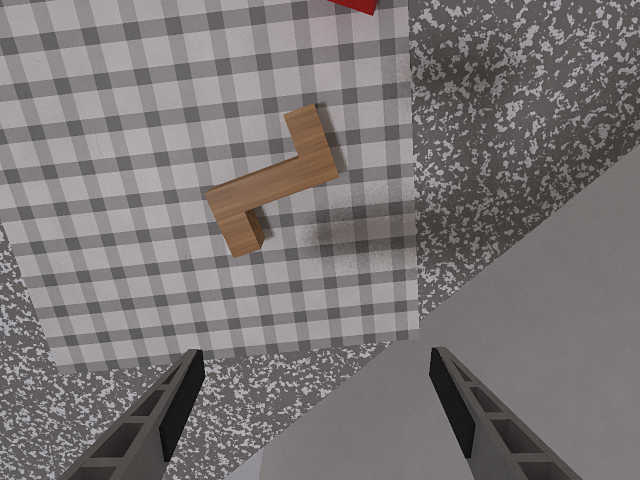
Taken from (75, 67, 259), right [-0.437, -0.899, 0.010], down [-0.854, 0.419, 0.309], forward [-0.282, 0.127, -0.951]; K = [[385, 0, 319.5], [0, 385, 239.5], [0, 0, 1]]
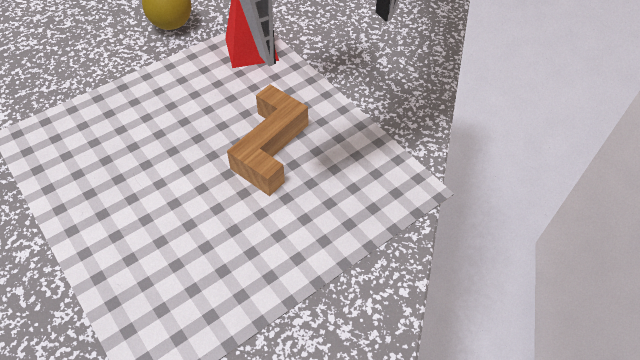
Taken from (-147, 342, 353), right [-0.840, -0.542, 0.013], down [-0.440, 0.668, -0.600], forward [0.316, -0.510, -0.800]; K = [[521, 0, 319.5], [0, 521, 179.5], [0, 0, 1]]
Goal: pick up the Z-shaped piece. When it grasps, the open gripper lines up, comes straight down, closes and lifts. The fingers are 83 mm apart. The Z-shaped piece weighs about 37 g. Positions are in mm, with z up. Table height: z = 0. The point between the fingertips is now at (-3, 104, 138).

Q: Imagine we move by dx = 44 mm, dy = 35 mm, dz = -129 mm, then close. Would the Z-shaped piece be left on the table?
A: No.

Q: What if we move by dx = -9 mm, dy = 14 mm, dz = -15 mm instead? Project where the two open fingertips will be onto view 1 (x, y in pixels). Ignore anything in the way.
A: (196, 370) and (396, 368)

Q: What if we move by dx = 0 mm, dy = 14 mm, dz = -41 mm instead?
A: (202, 321) and (377, 319)
